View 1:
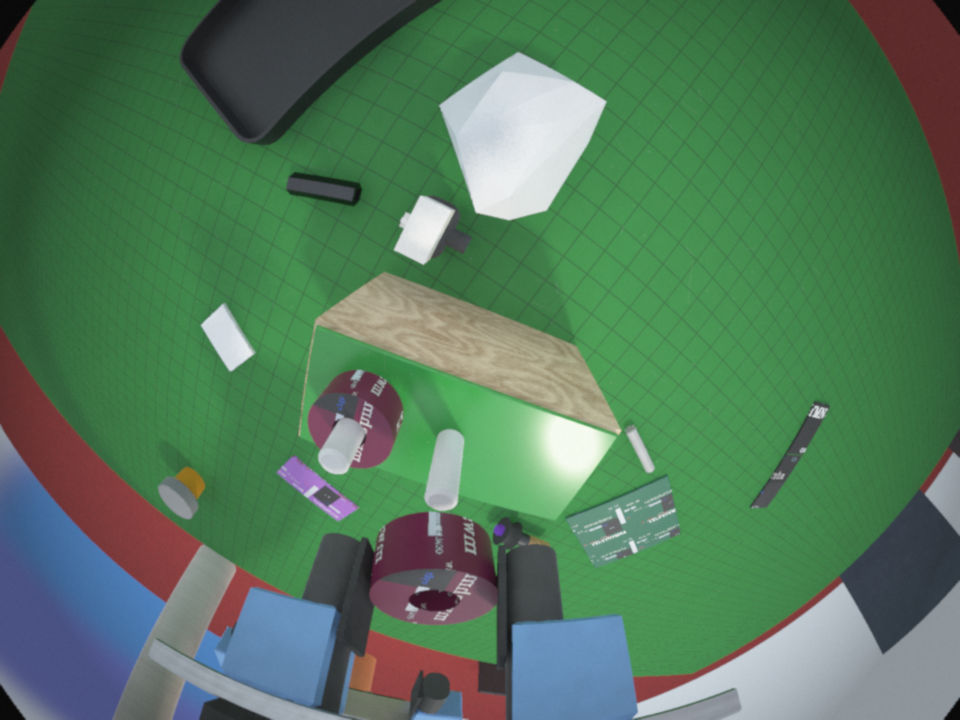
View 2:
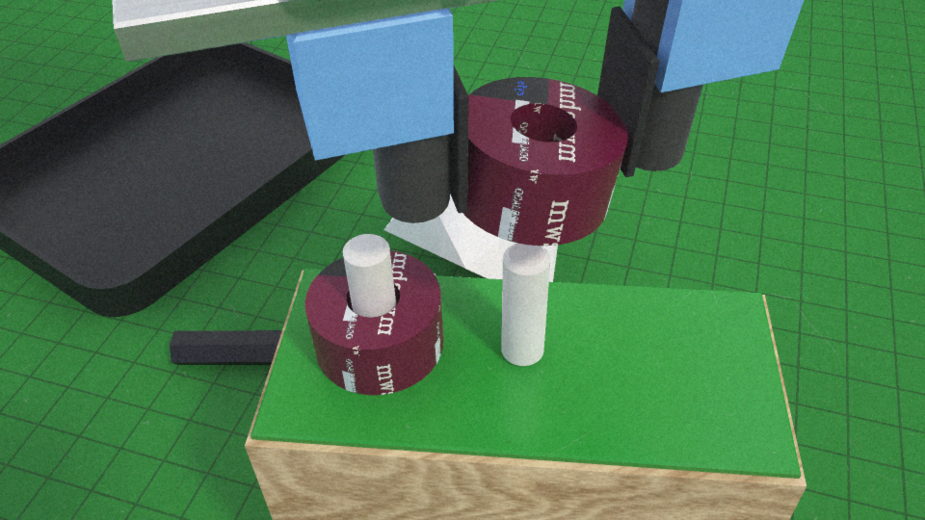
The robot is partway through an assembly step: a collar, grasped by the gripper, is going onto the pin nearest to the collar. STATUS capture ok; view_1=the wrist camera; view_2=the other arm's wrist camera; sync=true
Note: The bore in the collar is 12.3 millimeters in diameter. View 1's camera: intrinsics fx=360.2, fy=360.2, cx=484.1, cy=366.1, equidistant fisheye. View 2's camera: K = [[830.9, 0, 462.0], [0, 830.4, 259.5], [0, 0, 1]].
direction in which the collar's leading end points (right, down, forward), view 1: [-0.10, -0.44, 0.89]
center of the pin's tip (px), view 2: [526, 254]
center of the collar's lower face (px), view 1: [433, 547]
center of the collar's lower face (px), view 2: [529, 193]
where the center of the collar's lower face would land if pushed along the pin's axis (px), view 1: [440, 503]
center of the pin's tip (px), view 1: [440, 502]
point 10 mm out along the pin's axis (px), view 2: [528, 218]
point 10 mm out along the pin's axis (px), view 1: [436, 527]
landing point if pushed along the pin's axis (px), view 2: [527, 255]

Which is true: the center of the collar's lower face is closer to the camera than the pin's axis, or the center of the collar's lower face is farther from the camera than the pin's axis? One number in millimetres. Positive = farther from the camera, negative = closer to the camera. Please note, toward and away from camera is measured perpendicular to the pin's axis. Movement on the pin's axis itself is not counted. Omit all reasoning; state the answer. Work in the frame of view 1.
+0.3
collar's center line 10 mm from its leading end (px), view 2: [538, 152]

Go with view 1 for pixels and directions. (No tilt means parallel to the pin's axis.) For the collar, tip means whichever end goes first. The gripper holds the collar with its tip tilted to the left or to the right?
The tip is tilted to the left.

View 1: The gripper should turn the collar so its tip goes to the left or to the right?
So the tip goes to the right.
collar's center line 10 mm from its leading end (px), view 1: [434, 578]
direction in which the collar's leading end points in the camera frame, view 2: [-0.09, 0.72, 0.69]
